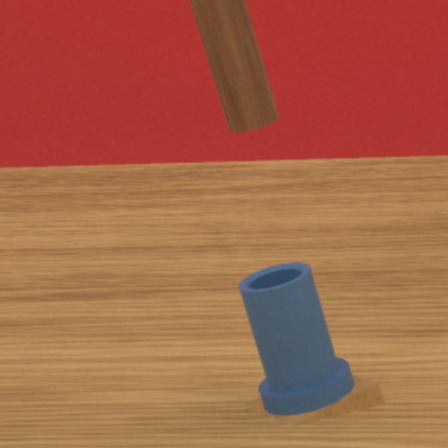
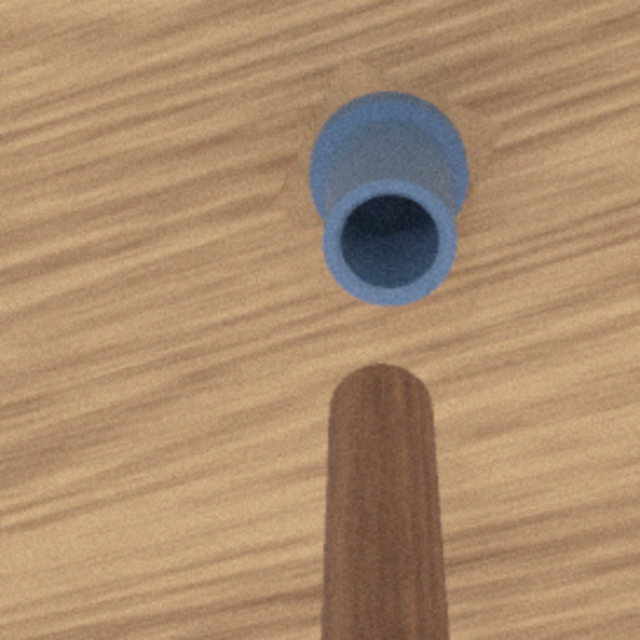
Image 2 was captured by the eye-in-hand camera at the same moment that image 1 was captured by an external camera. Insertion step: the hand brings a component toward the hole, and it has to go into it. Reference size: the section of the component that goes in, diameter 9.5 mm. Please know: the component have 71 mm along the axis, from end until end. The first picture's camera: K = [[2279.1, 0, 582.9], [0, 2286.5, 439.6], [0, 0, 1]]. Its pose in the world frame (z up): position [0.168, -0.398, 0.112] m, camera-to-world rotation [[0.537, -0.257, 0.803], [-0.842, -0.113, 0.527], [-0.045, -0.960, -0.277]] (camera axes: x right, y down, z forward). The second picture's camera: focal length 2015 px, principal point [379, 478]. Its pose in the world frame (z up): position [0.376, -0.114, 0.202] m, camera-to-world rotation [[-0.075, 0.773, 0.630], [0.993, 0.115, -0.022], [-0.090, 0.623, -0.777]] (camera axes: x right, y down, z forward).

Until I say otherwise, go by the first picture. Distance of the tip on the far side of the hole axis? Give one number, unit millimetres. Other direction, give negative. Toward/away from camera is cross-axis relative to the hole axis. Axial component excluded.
3.9
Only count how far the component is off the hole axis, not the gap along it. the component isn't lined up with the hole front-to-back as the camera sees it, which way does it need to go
forward, toward the camera
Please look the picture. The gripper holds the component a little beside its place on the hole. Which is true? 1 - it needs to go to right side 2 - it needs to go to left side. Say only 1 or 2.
2
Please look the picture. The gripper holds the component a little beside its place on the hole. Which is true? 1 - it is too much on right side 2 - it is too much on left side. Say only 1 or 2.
1
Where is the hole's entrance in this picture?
[274, 276]
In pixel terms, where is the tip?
[254, 123]
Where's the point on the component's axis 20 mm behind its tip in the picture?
[222, 18]
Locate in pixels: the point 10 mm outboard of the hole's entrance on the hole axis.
[259, 227]
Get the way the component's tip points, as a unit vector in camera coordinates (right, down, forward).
[0.23, 0.89, 0.40]
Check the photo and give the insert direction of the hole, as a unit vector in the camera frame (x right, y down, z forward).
[0.22, 0.89, 0.40]
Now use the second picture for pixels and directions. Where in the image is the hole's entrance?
[389, 243]
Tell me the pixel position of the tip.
[381, 411]
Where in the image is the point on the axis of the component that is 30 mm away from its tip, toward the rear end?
[383, 570]
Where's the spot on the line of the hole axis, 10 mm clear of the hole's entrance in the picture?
[390, 279]
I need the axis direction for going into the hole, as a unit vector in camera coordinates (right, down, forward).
[0.00, -0.46, 0.89]
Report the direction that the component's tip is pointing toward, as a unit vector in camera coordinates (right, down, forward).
[-0.01, -0.45, 0.89]
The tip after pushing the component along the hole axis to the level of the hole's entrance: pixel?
[380, 296]
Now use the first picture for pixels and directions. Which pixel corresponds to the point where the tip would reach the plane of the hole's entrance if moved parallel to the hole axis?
[295, 264]
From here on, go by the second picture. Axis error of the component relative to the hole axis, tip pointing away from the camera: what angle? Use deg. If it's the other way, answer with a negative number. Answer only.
1
